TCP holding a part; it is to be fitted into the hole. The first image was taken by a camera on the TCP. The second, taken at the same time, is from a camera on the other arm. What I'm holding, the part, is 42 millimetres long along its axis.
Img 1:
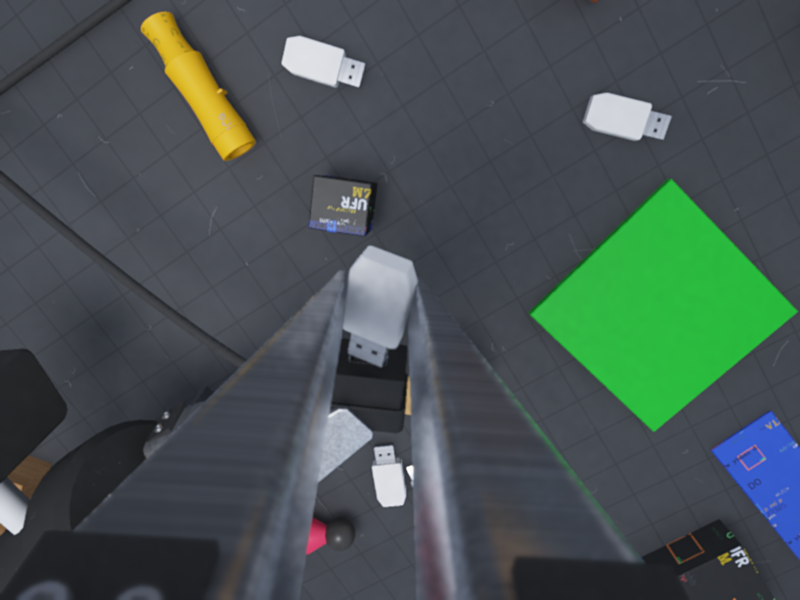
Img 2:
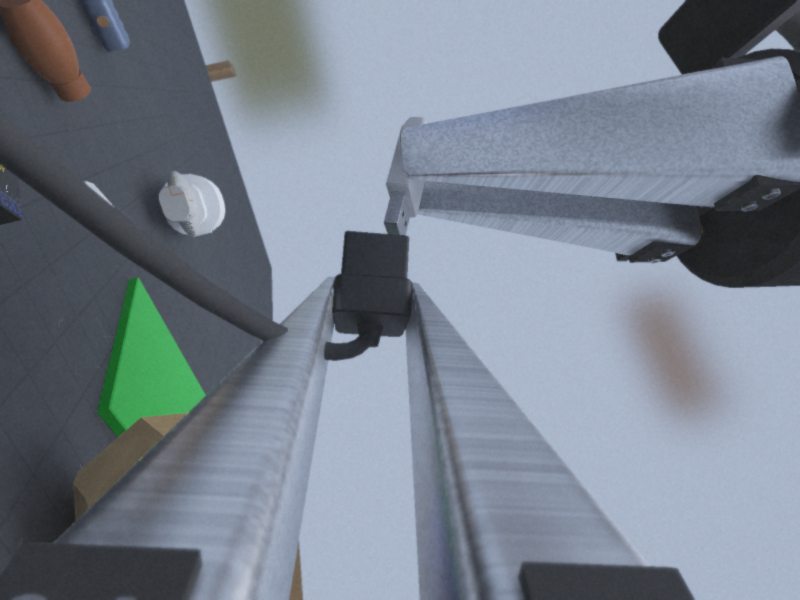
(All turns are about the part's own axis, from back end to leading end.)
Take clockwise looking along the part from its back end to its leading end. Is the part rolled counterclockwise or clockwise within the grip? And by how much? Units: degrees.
19° clockwise
